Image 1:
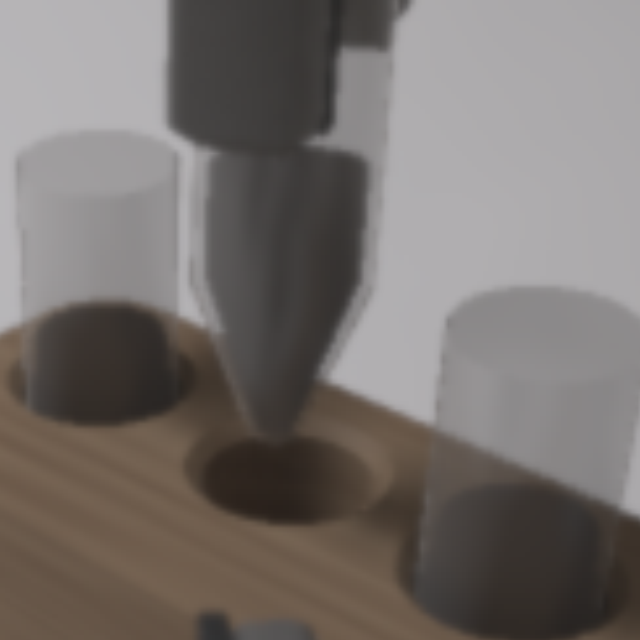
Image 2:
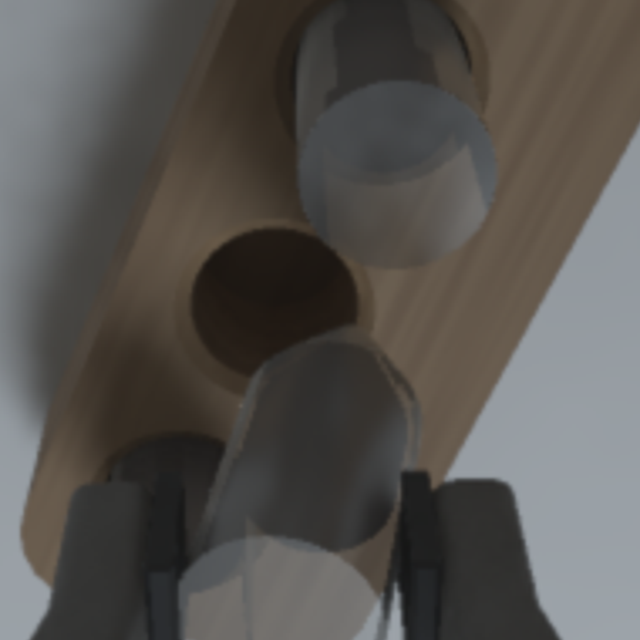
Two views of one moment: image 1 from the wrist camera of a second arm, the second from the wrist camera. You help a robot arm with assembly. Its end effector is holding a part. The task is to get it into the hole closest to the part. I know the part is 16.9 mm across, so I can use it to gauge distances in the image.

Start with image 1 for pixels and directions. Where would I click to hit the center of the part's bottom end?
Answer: (273, 435)

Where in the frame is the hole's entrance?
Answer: (287, 467)

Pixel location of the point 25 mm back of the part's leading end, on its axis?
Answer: (287, 178)

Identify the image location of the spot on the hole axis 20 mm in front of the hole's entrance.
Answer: (297, 291)

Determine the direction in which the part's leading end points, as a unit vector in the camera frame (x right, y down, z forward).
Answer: [0.02, 0.89, 0.46]

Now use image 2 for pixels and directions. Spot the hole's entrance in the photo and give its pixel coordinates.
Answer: (274, 312)

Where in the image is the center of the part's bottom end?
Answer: (352, 343)

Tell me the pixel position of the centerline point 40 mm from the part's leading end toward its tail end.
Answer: (291, 577)

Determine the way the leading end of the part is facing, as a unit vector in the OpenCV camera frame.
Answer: [0.15, -0.53, 0.84]

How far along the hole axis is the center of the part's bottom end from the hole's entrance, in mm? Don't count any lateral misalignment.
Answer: 8.5 mm

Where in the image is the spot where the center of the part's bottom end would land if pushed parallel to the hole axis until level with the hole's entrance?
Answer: (349, 307)

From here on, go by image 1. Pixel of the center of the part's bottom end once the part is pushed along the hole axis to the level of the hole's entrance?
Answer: (270, 508)

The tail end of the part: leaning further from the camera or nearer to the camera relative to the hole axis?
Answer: further

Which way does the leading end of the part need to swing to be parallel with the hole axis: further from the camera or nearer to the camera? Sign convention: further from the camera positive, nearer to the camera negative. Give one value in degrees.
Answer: 9.4

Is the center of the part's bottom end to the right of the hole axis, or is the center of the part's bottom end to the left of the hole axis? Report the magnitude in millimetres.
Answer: left, 1.5 mm

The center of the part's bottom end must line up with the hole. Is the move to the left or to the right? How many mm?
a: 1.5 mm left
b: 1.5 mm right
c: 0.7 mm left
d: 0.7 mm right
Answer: b

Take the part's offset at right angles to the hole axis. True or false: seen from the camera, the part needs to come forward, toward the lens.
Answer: False
